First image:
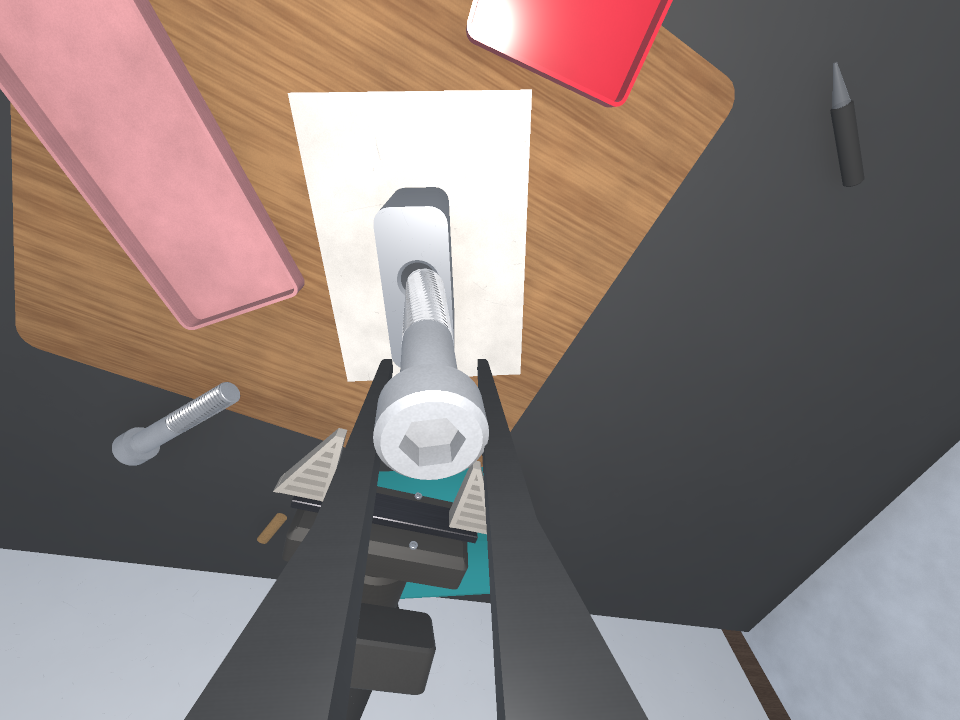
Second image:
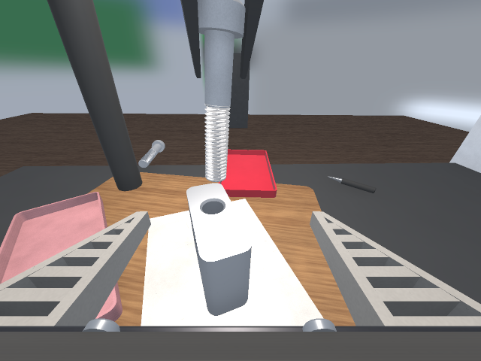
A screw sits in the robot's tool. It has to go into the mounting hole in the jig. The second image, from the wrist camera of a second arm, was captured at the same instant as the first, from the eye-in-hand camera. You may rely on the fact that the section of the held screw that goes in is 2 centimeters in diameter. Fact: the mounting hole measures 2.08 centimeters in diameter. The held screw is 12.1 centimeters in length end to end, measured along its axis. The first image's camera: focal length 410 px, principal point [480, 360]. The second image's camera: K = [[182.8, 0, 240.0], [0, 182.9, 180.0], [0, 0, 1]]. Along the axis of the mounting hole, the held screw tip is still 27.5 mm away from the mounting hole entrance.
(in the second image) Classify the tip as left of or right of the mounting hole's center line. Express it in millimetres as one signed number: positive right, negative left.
4.6

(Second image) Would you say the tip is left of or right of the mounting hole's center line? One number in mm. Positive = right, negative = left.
4.6

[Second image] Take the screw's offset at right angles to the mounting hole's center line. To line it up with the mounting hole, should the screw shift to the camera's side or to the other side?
the camera's side

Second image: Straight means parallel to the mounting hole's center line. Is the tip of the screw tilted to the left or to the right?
The tip is tilted to the left.

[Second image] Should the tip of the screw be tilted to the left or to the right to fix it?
The tip should be tilted to the right.

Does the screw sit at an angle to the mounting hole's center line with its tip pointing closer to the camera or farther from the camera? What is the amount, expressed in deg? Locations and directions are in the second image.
closer, 1 degree

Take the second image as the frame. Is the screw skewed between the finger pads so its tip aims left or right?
left

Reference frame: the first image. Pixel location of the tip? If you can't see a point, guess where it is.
[425, 286]

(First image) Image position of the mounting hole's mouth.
[418, 281]

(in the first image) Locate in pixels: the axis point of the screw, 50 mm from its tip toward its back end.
[427, 327]

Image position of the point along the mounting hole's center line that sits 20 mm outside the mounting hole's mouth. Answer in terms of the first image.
[415, 293]

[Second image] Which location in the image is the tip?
[215, 177]

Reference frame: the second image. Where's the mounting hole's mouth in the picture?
[212, 205]

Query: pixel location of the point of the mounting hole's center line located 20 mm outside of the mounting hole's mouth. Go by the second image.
[211, 188]

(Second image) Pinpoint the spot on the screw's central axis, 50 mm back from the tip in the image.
[217, 122]

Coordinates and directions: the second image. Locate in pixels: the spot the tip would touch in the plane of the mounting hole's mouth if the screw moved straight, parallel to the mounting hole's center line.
[217, 200]

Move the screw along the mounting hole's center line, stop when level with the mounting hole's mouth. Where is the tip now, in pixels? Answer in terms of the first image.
[427, 270]
